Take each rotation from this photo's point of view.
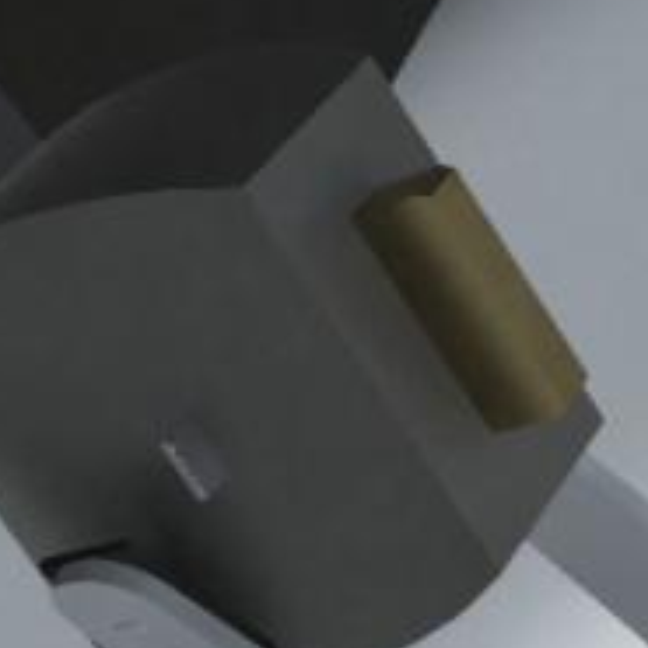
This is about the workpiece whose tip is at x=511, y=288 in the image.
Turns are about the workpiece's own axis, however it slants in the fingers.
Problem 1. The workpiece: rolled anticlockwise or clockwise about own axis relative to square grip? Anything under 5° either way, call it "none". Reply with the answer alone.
Clockwise
